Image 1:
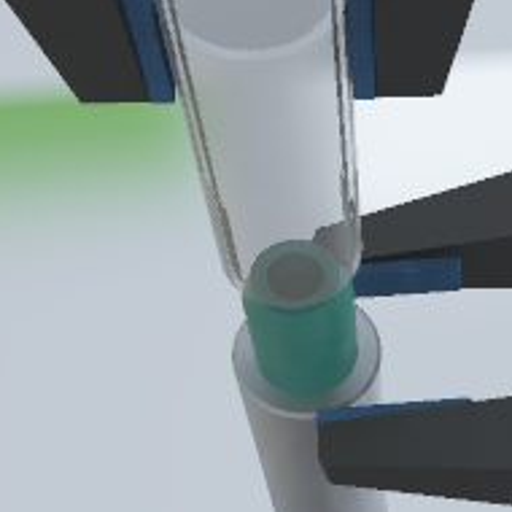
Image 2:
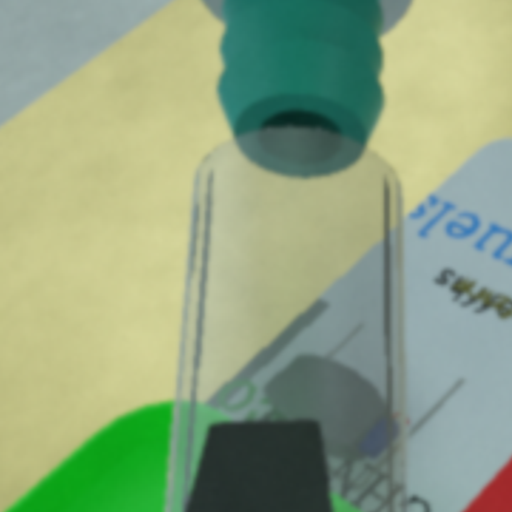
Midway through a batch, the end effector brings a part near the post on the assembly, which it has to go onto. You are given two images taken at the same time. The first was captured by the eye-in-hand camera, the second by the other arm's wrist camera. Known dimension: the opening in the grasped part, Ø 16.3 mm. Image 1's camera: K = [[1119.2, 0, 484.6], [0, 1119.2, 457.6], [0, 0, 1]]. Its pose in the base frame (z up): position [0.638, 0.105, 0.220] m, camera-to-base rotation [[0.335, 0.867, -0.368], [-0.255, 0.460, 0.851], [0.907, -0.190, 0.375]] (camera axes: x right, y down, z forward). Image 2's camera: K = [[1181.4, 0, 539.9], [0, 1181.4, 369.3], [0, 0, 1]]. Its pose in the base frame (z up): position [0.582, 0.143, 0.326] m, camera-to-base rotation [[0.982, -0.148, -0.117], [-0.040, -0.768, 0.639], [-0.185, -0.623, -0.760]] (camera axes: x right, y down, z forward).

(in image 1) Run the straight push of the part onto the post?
Yes. It's lined up and straight, so slide it straight on.
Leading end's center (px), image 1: (291, 249)
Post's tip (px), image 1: (295, 276)
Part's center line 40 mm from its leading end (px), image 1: (255, 17)
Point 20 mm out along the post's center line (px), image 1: (280, 185)
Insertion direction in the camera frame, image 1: [-0.07, 0.41, 0.91]
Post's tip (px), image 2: (301, 137)
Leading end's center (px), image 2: (300, 192)
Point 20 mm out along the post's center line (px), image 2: (296, 320)
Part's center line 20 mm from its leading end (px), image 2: (293, 385)
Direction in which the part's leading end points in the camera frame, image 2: [-0.07, -0.88, 0.47]
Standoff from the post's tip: 6.4 mm
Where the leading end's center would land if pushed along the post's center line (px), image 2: (301, 137)
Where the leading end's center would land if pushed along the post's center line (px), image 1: (295, 276)
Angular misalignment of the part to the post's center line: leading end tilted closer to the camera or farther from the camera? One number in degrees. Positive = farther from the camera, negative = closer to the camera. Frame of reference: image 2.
0
